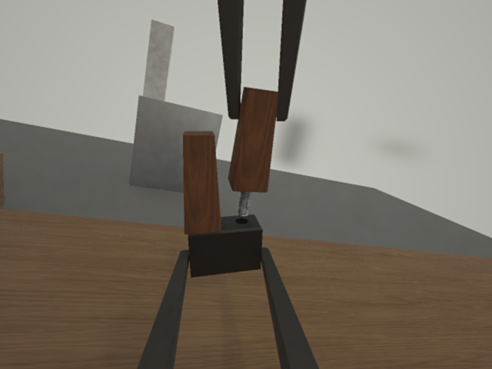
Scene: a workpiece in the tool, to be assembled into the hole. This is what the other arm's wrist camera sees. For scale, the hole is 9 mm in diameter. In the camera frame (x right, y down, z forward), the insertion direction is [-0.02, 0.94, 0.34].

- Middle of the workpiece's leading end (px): x=242, y=213
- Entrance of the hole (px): x=241, y=221
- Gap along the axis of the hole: 3.2 mm
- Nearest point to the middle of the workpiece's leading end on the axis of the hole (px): x=241, y=217
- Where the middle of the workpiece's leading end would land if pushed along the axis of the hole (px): x=242, y=217
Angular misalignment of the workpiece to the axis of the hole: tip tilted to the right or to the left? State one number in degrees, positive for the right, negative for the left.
-6
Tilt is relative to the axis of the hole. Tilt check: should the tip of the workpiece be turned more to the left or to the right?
right
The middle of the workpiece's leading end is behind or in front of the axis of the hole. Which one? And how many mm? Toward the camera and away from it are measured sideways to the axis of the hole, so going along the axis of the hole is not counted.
Behind, 4.8 mm
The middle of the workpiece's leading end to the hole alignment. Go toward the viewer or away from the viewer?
Toward
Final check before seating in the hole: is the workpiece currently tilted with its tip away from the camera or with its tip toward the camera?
It is tilted with its tip 3° away from the camera.
